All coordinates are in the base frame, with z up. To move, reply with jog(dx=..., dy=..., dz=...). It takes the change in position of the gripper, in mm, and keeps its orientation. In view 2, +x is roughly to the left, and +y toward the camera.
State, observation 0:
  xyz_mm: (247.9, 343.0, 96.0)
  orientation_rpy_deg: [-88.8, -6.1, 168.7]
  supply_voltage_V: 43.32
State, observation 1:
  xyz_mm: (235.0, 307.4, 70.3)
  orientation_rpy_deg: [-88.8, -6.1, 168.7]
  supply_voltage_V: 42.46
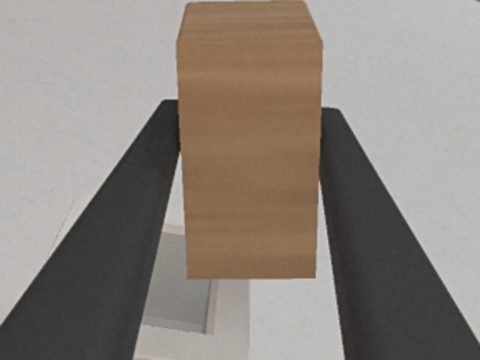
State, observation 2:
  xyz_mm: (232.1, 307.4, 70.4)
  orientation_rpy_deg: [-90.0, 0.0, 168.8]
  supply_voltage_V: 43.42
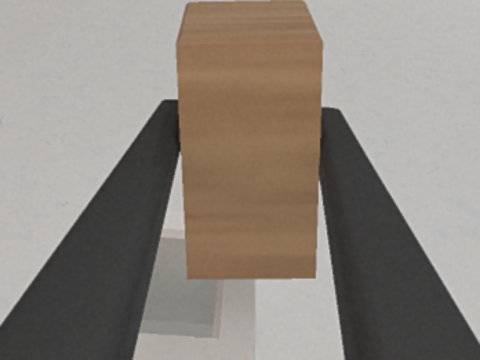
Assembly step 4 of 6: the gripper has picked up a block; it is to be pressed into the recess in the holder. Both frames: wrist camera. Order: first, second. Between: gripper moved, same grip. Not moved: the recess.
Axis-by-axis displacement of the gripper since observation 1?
(-2.9, 0.0, 0.1)
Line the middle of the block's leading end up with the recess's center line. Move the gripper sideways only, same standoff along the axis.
jog(dx=19.5, dy=-3.5, dz=0.0)
